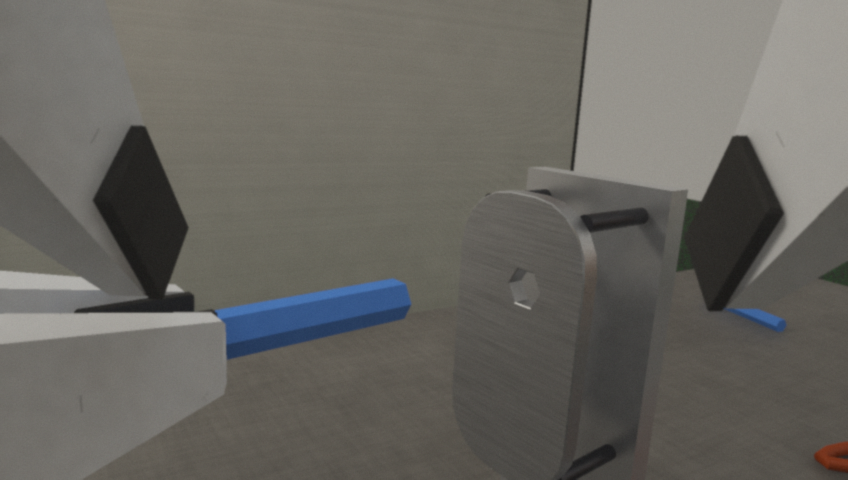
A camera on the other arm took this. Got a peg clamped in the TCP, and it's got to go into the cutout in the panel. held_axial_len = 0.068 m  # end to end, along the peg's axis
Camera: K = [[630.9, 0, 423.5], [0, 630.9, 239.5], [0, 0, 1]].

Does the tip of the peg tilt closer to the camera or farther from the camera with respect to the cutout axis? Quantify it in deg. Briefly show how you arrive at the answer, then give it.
If it were straight, the peg would be seen about 55° from end-on
It's seen about 55° from end-on
Its back end leans 55 - 55 = 0°
=> 0°
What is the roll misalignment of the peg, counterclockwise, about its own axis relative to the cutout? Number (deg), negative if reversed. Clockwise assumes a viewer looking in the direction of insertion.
0
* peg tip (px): [398, 298]
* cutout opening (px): [523, 288]
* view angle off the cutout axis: 43°
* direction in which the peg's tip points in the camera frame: [0.77, -0.11, 0.62]
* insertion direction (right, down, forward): [0.77, -0.11, 0.62]
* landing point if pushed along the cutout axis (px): [523, 272]
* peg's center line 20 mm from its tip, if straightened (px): [324, 313]
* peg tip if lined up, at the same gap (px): [398, 316]
